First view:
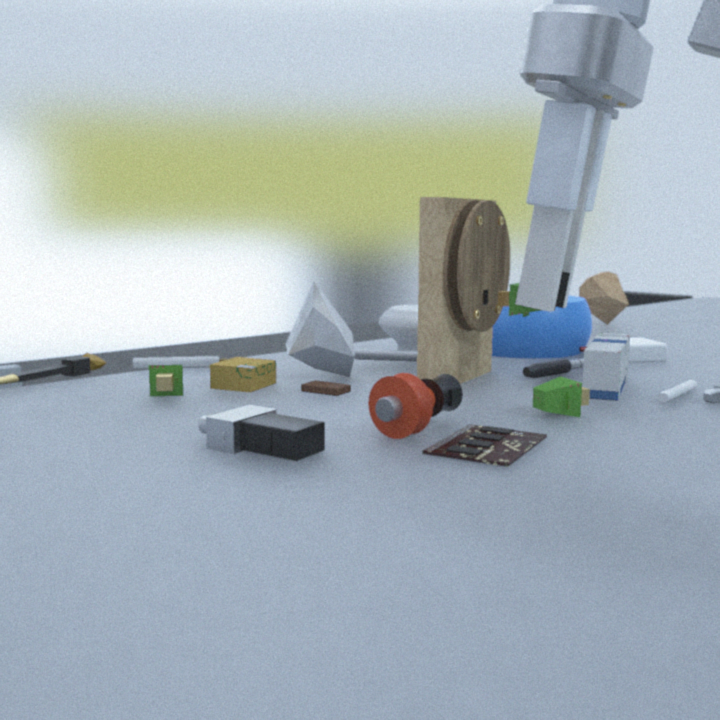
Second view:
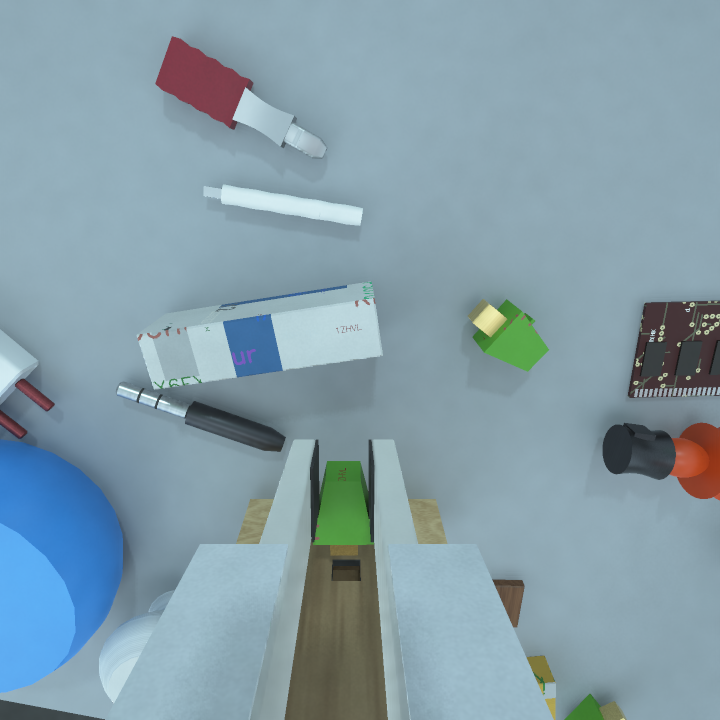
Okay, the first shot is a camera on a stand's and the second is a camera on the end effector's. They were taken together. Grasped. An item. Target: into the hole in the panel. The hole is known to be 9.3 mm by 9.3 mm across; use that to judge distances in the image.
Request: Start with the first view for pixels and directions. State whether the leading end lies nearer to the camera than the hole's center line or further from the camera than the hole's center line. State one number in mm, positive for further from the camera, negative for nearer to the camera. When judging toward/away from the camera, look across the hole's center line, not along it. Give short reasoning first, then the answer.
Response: The first view: leading end at [500, 298], hole at [485, 297]
The second view: leading end at [344, 546], hole at [346, 569]
Let g be the gap along the axis, d the offset away from the first view's camera, and s the offset downward in the first view
s ≈ 0.3 mm
In the first view it looks 9.2 mm out along the axis: 0.93 g + 0.37 d = 9.2
In the second view it looks -0.6 mm across the axis (right is positive): -0.99 d + 0.11 s = -0.6
Solving: g = 9.6 mm, d = 0.6 mm
Answer: 0.6
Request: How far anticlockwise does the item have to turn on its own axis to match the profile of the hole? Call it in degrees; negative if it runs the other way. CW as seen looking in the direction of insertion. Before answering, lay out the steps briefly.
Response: Across its leading end, its midline runs from [500, 305] to [500, 291]
Matched to the hole, that would run from [500, 305] to [500, 291]
So it's rolled about 0°
Answer: 0
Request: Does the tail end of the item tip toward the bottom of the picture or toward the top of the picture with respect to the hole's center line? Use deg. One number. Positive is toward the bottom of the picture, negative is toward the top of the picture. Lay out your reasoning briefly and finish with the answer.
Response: Leading end at [500, 298]
10 mm back along its center line: [515, 299]
If it were straight, that would be at [515, 299]
The difference has a component of 0.1 px toward the top of the picture
At about 1.6 px/mm, that's 0.1 / 1.6 = 0.1 mm
Its tail end leans asin(0.1 / 10) = 1° that way, so its leading end points toward the bottom of the picture
Answer: -1
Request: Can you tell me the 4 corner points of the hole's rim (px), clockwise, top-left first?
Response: [482, 290], [488, 289], [488, 303], [482, 305]
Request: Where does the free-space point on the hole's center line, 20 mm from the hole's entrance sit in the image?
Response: [515, 298]
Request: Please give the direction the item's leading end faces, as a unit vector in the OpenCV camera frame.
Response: [-0.86, -0.08, 0.50]
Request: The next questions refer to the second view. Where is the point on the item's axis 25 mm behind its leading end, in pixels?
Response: [343, 483]
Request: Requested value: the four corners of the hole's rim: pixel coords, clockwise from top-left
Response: [333, 560], [359, 560], [360, 580], [332, 580]
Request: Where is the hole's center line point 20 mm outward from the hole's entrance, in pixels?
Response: [346, 521]
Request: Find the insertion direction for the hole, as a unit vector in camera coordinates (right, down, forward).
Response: [0.00, 0.94, 0.34]
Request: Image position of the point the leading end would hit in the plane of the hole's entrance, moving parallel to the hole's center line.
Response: [344, 569]
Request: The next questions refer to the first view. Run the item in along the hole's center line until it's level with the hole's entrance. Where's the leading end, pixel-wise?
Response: [485, 297]
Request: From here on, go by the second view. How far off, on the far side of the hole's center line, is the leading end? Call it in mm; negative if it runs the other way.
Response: 0.4
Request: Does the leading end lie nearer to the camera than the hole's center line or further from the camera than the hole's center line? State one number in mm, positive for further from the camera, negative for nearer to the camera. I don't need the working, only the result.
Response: 0.4
